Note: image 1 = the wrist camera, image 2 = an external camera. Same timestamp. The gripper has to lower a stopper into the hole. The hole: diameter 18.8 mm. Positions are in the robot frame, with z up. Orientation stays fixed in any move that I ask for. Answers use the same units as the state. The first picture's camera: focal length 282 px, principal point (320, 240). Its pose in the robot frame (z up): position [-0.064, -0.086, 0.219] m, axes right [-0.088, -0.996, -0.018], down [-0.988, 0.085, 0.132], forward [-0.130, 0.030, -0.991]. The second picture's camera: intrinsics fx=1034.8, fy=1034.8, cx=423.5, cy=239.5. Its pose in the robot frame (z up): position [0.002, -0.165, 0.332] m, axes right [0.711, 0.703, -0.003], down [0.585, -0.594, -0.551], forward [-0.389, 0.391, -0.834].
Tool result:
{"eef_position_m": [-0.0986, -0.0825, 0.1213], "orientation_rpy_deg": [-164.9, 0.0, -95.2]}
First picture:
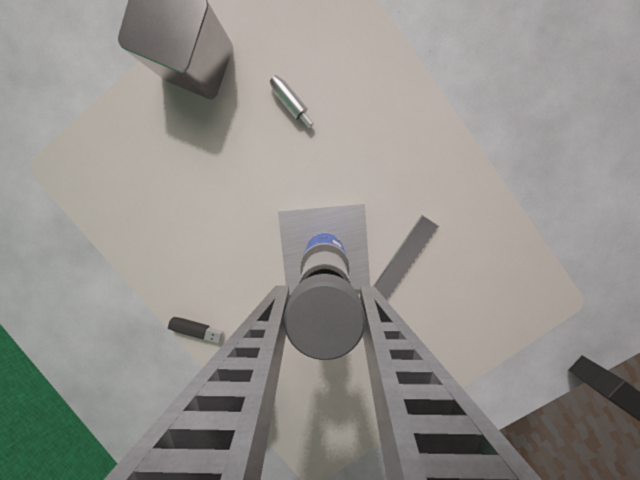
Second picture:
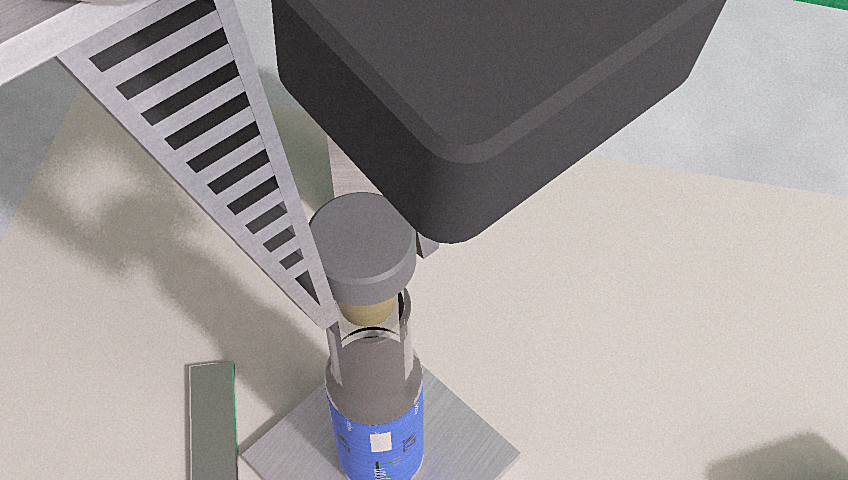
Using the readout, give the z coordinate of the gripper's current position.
0.1213 m

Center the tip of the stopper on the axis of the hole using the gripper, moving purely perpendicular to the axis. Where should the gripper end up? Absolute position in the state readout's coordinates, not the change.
[-0.0987, -0.0825, 0.1213]

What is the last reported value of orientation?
[-164.9, 0.0, -95.2]
